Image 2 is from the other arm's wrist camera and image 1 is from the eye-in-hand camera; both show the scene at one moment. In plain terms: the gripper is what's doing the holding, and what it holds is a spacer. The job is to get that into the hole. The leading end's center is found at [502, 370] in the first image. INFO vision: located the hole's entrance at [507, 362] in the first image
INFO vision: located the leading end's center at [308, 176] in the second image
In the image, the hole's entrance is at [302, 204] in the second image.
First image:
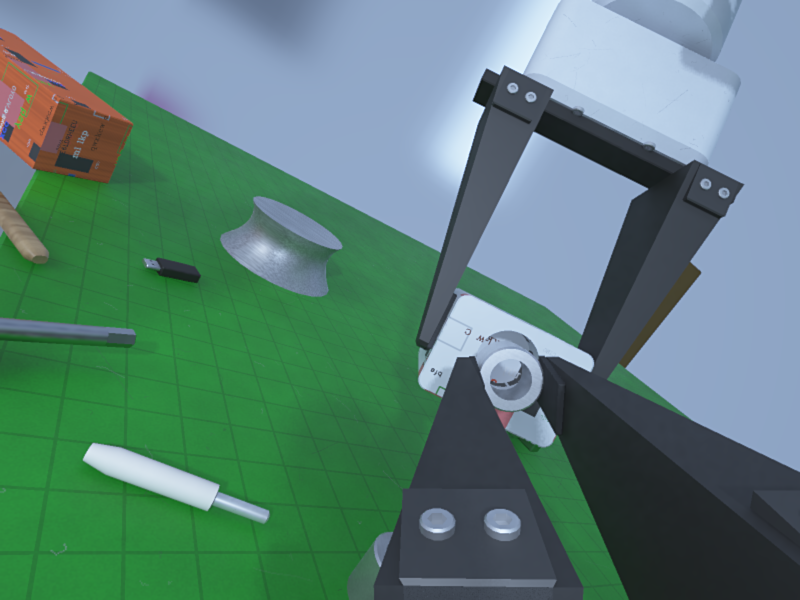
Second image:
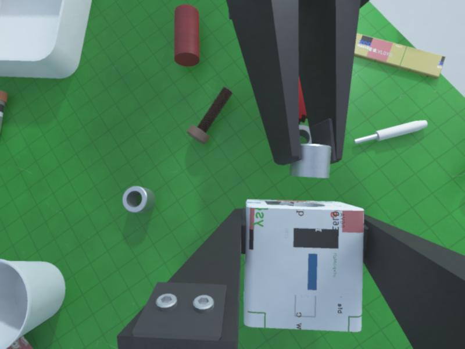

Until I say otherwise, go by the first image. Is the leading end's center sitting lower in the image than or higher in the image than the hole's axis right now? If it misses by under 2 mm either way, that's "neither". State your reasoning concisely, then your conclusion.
Leading end at [502, 370], hole at [507, 362]
Gap along the axis ≈ 15.3 mm
Pushed straight in, it lands at [496, 362]
Its miss has a component of 0.4 px down in the image
Scale that way ≈ 2.55 px/mm
Offset = 0.4 / 2.55 = 0.2 mm
=> neither
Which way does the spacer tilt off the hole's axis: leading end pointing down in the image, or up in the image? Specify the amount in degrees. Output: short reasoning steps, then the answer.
Leading end at [502, 370]
10 mm back along its center line: [507, 375]
If it were straight, that would be at [508, 377]
The difference has a component of 1.3 px up in the image
At about 2.93 px/mm, that's 1.3 / 2.93 = 0.4 mm
Its back end leans asin(0.4 / 10) = 2° that way, so its leading end points down in the image
=> 2° down
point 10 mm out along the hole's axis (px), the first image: [512, 367]
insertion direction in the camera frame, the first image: [0.04, -0.07, 1.00]
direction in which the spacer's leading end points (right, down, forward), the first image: [0.06, -0.03, 1.00]
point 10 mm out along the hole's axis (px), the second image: [302, 186]
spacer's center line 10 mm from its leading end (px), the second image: [310, 158]
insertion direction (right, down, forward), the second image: [-0.02, 1.00, 0.00]
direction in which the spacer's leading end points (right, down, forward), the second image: [-0.06, 1.00, 0.03]
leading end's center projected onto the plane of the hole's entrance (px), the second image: [308, 204]
